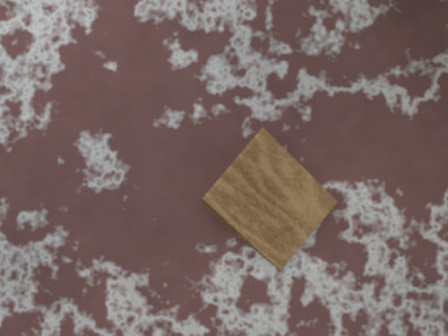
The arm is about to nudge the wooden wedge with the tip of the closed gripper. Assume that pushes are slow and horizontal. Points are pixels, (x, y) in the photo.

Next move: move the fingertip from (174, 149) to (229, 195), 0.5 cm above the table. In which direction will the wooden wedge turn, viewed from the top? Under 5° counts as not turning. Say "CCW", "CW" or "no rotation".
CCW
